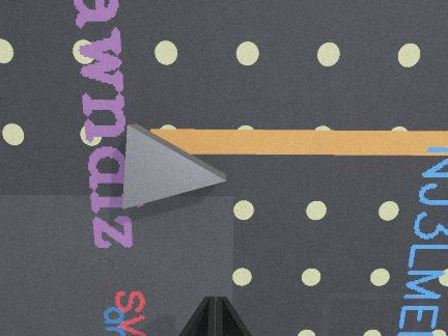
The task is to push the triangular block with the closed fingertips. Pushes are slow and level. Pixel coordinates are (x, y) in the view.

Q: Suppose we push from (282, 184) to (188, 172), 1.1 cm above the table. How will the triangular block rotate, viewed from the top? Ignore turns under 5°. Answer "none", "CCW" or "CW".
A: none

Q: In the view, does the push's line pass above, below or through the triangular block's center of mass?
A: Through it

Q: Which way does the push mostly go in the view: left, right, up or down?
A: left
